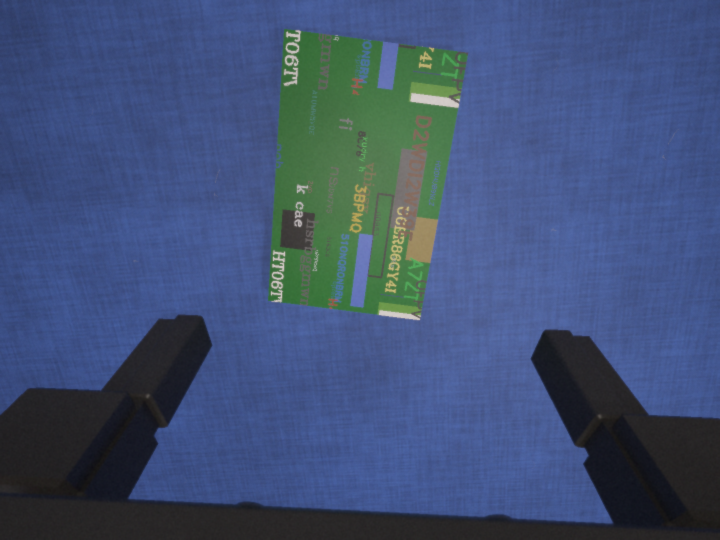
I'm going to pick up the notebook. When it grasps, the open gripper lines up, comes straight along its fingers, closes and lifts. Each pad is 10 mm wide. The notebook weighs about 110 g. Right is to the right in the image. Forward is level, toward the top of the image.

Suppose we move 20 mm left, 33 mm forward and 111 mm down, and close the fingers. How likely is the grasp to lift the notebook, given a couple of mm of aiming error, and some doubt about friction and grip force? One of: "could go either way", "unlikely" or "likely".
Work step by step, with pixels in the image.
Open fingertips: (257, 203) and (418, 209)
Their height above the table: -16 mm
Way in: a finger hits the notebook at (433, 243).
Answer: unlikely
